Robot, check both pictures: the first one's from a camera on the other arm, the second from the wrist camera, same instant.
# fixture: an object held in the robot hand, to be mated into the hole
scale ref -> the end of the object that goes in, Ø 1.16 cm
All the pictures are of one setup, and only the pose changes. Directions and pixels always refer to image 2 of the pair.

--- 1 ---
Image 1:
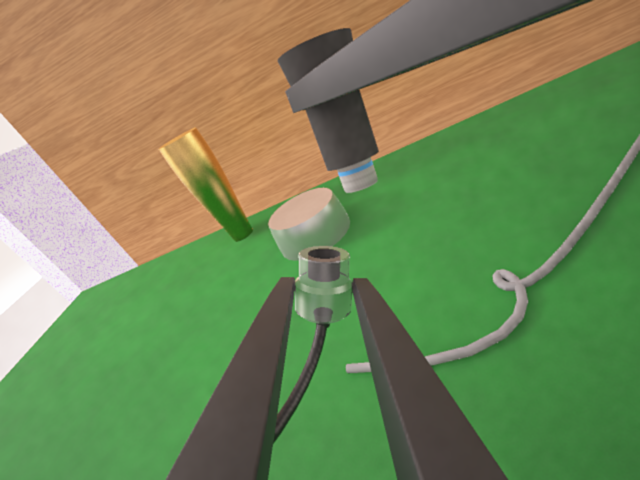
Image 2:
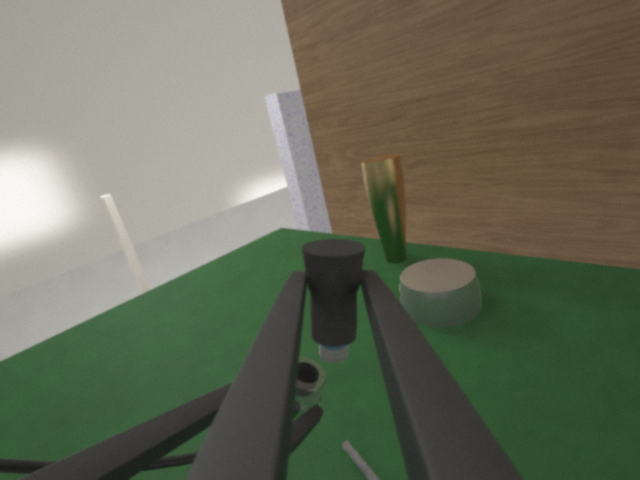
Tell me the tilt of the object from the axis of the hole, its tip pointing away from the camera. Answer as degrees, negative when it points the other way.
-7.8
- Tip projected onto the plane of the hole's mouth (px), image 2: (315, 398)

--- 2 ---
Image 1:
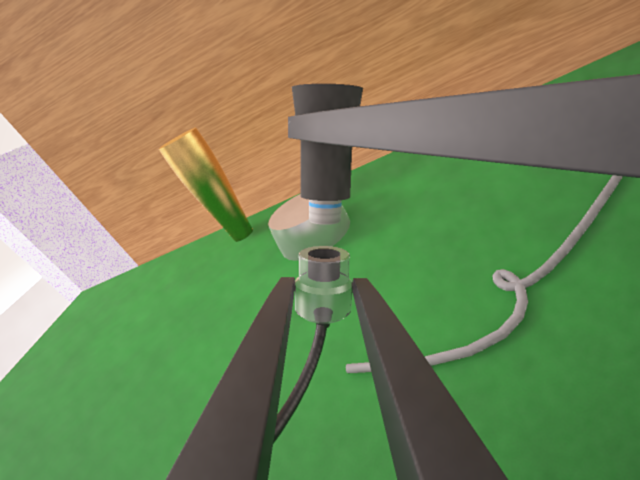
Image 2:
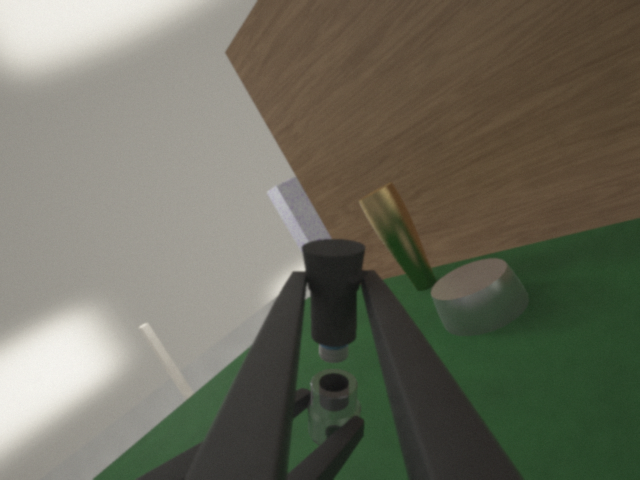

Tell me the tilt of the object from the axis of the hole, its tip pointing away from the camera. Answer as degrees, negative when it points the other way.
0.0
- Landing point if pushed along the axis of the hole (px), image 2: (334, 382)

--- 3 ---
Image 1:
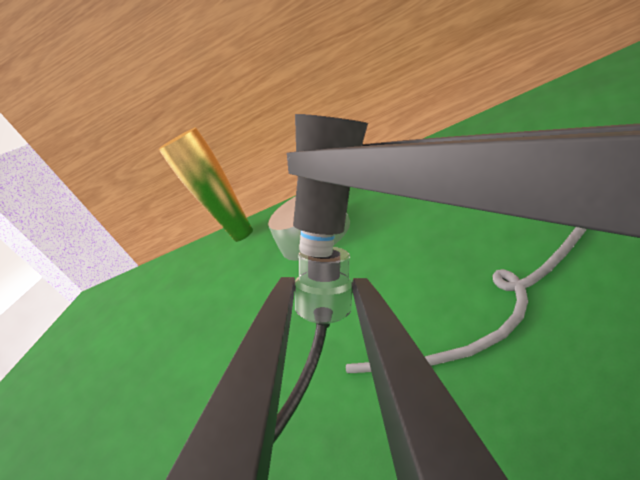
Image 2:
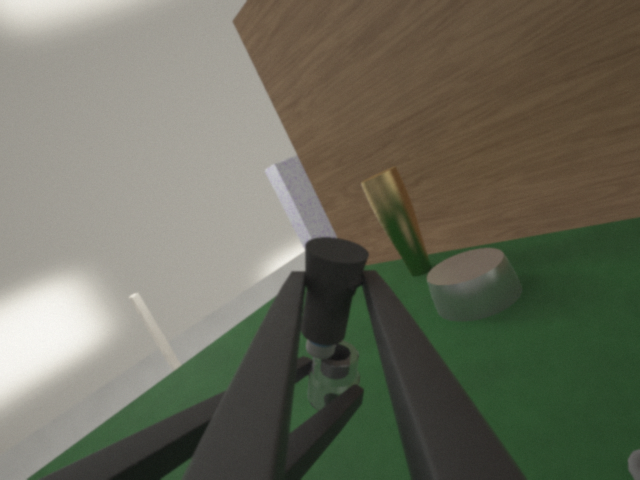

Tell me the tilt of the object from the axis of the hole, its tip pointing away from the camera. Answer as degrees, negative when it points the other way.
3.1
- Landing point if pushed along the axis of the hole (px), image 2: (319, 356)
